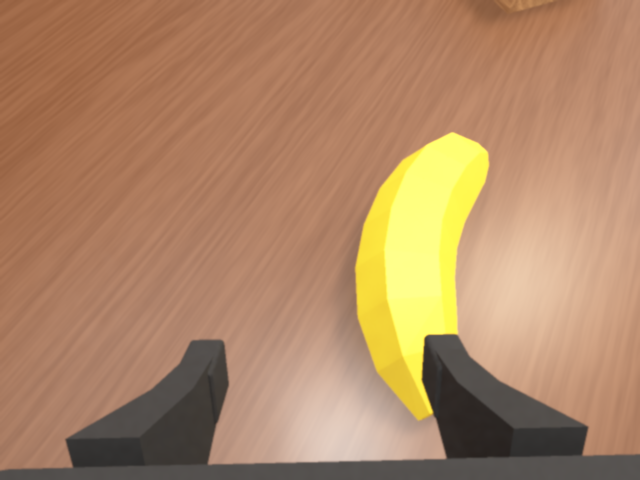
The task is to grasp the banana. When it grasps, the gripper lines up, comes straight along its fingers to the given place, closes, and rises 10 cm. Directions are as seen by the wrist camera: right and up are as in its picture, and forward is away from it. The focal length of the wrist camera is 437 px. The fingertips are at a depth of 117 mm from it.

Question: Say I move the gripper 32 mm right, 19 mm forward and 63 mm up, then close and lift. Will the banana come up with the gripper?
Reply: No.

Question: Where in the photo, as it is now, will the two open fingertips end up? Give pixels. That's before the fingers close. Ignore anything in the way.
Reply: (344, 142) and (511, 137)
